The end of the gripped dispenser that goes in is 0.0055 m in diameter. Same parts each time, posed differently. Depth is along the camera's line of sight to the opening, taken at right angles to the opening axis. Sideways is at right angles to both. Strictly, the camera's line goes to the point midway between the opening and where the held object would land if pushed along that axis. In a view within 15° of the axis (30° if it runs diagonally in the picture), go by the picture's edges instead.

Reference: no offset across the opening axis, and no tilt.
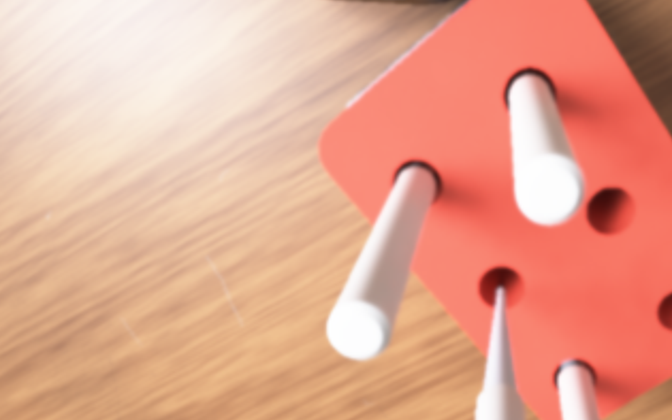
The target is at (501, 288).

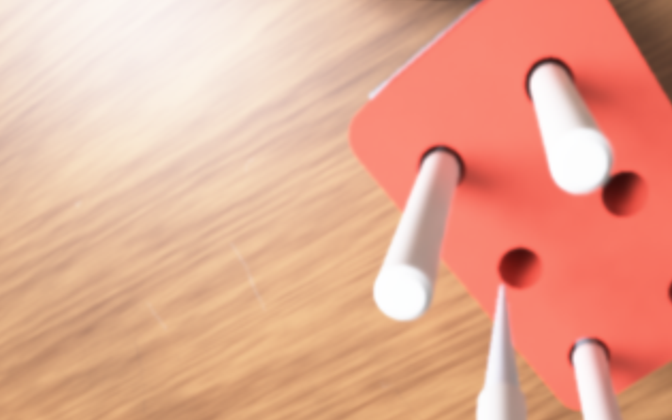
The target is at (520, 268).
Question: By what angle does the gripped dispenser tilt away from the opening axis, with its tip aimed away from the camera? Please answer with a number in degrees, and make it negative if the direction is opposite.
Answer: -1

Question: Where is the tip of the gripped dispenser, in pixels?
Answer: (503, 287)

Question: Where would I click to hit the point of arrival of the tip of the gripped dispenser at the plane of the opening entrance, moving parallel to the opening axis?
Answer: (503, 268)

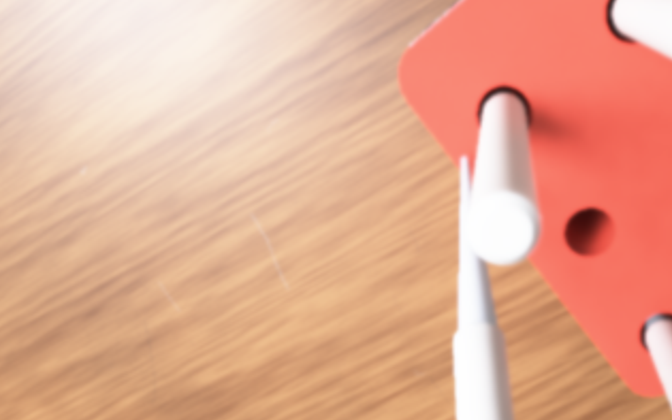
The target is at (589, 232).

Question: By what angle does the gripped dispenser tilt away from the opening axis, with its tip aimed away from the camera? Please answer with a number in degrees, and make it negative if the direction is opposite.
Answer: -21

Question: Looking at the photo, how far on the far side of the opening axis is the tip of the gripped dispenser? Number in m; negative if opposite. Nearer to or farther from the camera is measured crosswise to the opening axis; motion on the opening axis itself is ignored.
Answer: -0.0162

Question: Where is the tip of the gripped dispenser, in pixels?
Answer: (465, 159)

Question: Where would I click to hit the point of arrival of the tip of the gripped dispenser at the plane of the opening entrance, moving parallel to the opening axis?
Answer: (465, 158)

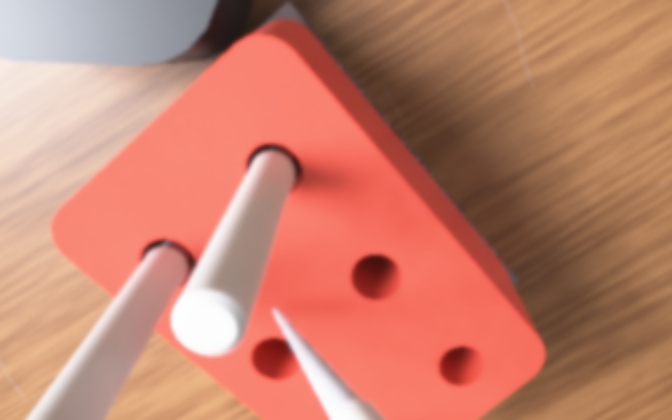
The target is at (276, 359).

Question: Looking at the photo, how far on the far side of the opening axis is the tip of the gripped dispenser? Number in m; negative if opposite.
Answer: -0.0112

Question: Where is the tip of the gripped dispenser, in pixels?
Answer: (275, 310)

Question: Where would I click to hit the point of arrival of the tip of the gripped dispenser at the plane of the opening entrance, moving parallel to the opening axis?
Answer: (276, 306)

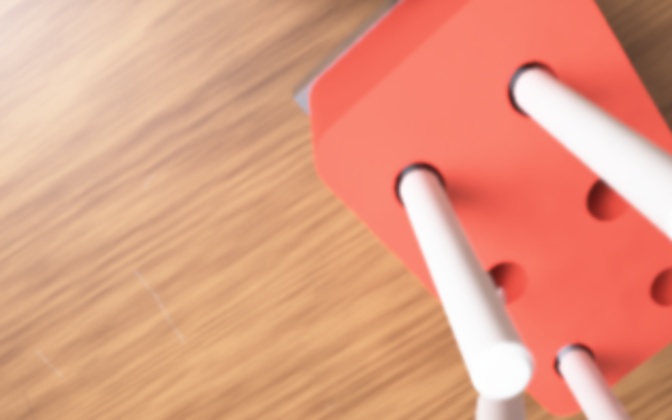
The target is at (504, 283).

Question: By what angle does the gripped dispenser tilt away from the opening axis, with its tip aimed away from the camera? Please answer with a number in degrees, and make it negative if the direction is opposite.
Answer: 10

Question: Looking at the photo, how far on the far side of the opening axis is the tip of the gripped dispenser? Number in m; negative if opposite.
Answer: 0.0007

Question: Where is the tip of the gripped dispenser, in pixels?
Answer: (501, 290)

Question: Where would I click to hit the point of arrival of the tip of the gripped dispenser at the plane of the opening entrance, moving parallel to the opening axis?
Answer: (500, 289)

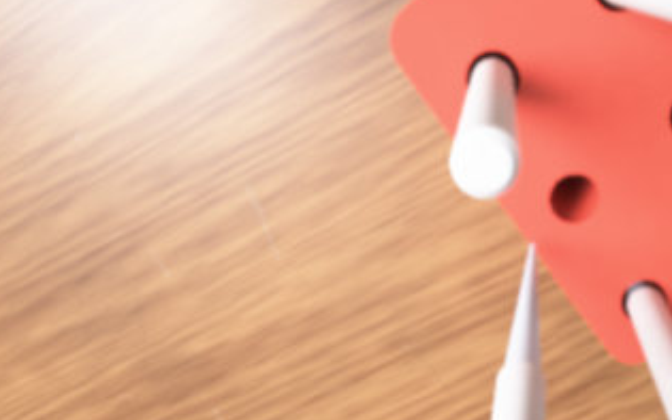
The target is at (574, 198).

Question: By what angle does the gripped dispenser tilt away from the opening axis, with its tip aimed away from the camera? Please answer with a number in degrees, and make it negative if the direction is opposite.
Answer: -6

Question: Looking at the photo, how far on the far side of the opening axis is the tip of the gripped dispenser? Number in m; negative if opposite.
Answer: 0.0064

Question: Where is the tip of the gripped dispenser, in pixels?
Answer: (533, 245)

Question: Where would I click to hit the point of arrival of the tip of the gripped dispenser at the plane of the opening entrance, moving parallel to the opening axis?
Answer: (533, 241)

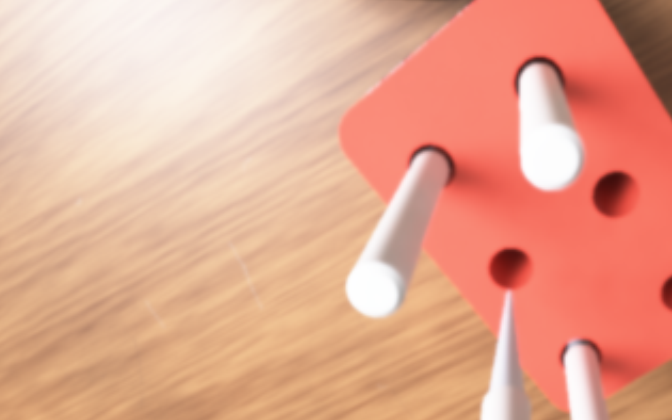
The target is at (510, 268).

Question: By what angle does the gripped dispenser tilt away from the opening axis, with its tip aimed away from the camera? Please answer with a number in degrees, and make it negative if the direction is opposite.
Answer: 0

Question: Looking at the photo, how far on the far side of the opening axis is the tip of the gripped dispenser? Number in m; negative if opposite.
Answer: 0.0017

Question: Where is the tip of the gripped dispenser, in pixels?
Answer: (510, 293)

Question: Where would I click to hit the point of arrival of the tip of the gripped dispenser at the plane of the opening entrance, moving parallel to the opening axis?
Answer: (510, 276)

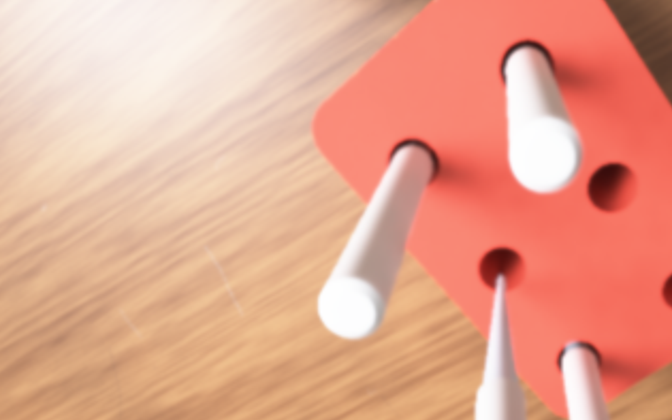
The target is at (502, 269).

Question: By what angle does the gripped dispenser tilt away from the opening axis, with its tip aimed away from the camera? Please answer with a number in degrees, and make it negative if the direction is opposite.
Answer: -1

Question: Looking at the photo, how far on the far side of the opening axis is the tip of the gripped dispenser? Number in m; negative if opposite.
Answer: 0.0018

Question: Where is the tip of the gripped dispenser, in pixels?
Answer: (501, 278)

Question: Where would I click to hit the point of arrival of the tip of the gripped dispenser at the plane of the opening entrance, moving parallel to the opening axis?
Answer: (501, 277)
